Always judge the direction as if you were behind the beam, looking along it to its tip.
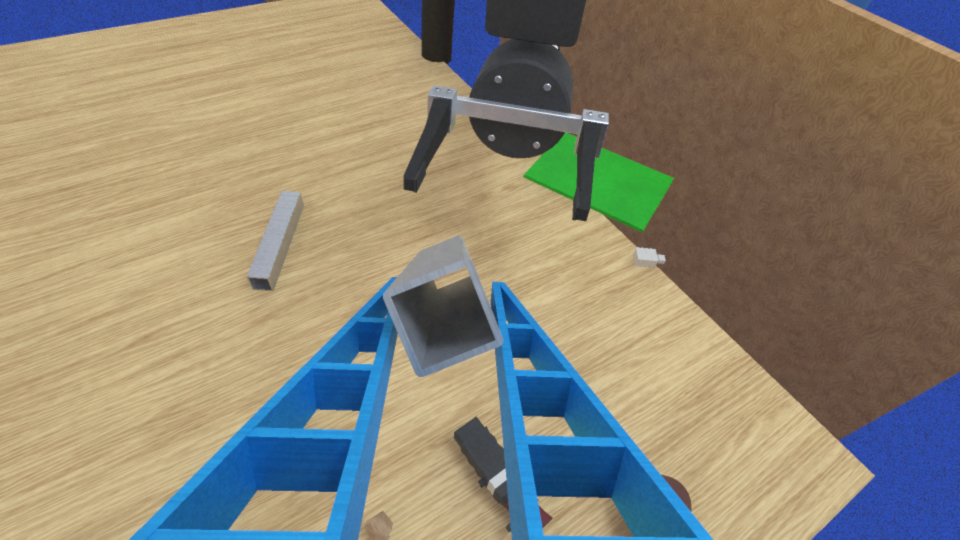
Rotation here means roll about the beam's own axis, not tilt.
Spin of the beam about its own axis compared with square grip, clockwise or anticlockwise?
anticlockwise
